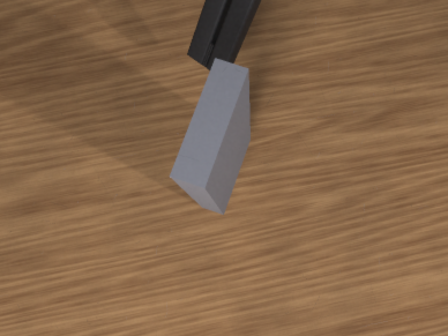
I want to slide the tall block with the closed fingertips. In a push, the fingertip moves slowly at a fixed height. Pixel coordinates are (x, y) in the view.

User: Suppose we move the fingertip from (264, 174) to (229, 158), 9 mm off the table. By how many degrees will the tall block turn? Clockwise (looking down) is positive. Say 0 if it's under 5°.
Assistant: -40

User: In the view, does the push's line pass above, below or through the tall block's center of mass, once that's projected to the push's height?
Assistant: Above it

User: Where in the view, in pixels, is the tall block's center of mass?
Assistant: (220, 153)

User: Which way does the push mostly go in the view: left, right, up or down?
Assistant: left
